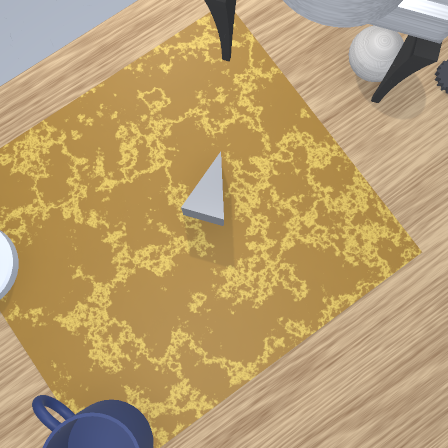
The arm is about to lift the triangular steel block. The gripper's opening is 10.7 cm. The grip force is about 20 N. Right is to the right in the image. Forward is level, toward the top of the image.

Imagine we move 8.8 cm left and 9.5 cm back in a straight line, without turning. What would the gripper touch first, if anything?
Nothing
